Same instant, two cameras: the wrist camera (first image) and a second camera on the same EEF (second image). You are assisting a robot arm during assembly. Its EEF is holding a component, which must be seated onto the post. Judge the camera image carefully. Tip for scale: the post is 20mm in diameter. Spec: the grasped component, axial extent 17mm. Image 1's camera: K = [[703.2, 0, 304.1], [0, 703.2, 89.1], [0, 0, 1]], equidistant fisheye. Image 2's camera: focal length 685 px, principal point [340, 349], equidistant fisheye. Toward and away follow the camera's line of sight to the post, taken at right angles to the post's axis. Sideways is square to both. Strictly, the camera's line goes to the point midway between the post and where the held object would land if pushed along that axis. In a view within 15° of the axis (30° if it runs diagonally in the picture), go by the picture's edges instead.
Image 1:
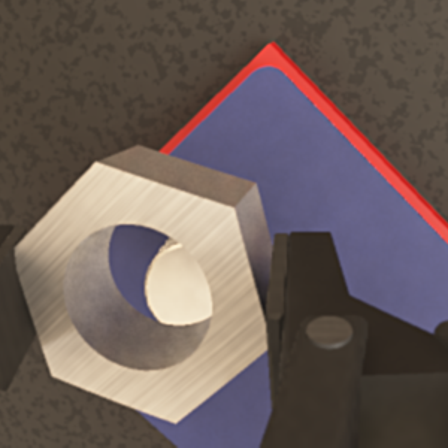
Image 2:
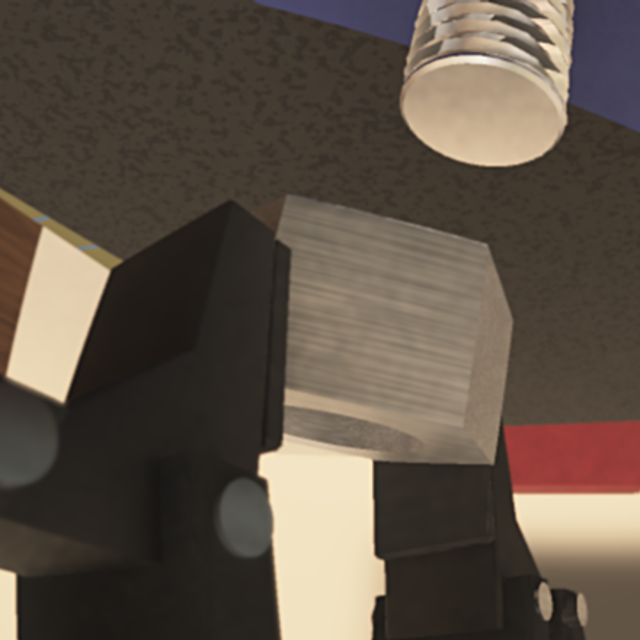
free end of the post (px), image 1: [194, 292]
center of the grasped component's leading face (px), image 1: [170, 262]
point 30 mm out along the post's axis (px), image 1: [158, 361]
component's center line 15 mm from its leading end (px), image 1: [139, 294]
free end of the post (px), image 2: [481, 118]
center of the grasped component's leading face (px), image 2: [357, 278]
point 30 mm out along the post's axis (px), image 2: [437, 362]
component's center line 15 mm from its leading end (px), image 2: [330, 411]
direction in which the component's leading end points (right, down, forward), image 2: [0.19, -0.94, 0.27]
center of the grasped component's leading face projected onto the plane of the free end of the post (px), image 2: [392, 136]
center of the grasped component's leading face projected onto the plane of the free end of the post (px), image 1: [194, 230]

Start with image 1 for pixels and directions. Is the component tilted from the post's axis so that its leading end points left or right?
right

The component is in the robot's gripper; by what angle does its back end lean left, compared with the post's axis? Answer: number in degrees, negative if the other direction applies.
3

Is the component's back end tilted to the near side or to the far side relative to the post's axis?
far side

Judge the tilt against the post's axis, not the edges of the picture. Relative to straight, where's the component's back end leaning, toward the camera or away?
It's leaning away from the camera.

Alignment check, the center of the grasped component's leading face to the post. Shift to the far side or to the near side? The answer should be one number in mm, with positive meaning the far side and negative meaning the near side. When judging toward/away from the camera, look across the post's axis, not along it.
10.4

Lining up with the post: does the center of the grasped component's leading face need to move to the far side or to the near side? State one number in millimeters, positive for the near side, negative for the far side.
-10.4
